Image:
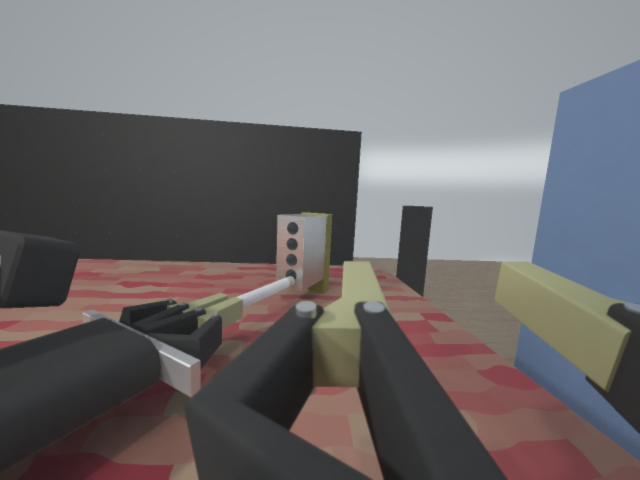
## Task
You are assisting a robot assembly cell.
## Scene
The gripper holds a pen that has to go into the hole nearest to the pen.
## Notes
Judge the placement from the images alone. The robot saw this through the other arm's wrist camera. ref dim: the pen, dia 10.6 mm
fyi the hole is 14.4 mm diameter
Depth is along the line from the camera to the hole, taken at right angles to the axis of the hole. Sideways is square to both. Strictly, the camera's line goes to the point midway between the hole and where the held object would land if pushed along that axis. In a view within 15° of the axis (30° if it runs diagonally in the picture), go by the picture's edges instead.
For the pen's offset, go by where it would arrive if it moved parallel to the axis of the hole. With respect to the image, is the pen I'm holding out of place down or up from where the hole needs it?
down

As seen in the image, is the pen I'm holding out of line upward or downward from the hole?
downward

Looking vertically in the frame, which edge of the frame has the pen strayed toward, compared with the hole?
The bottom edge

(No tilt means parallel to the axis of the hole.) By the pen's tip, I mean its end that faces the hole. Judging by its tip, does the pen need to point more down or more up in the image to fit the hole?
up

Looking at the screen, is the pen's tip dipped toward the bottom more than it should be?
Yes

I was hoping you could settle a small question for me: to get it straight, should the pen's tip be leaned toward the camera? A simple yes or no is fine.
No

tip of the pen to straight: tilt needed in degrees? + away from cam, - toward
+2°
